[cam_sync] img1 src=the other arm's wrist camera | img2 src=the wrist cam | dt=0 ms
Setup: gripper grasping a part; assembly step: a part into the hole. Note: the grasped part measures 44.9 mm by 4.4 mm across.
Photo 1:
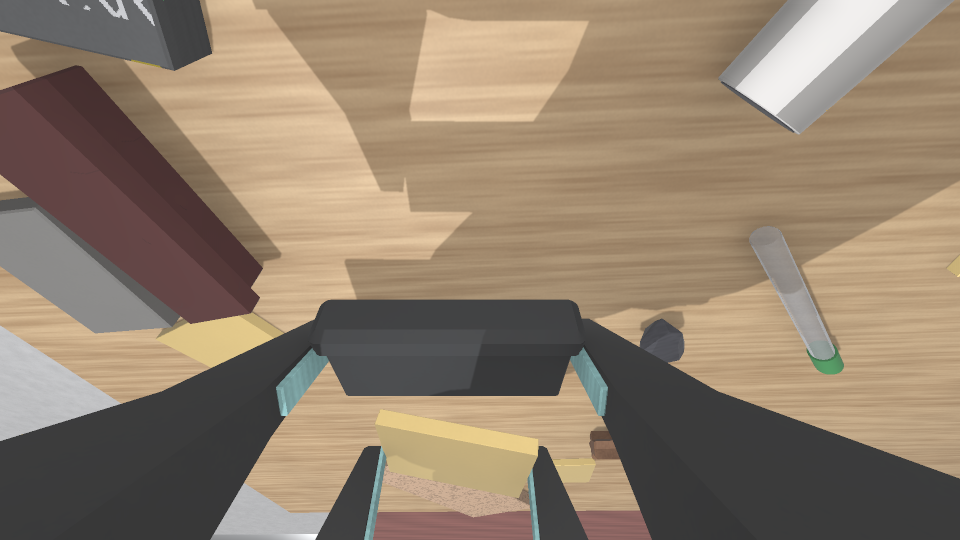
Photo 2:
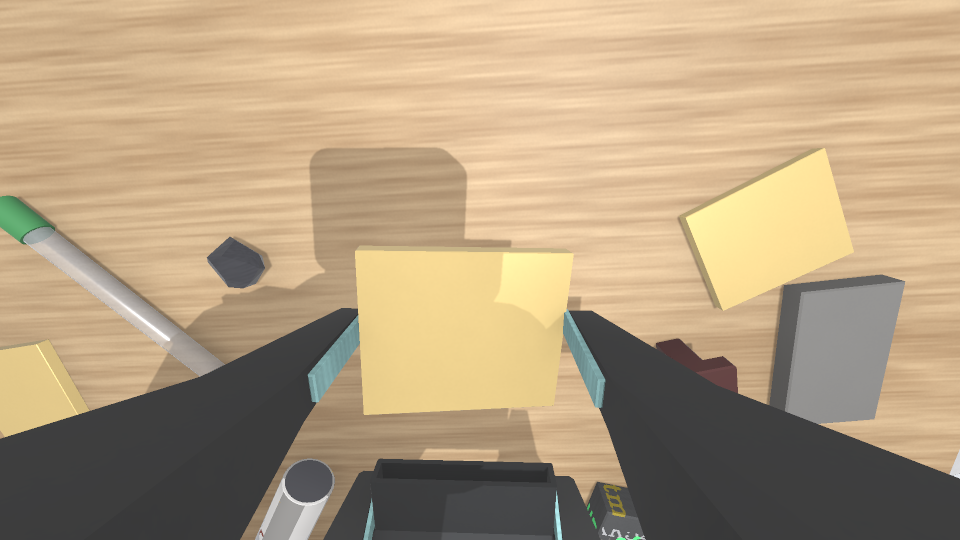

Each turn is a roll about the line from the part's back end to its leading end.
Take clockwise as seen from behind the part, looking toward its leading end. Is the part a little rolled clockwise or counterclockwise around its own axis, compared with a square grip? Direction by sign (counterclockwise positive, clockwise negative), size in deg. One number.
10

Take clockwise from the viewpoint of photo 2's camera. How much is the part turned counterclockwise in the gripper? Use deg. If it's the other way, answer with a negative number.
10

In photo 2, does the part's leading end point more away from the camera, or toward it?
Away

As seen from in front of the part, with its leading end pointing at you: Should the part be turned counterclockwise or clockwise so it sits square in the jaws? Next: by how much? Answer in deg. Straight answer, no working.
Counterclockwise, 10 degrees
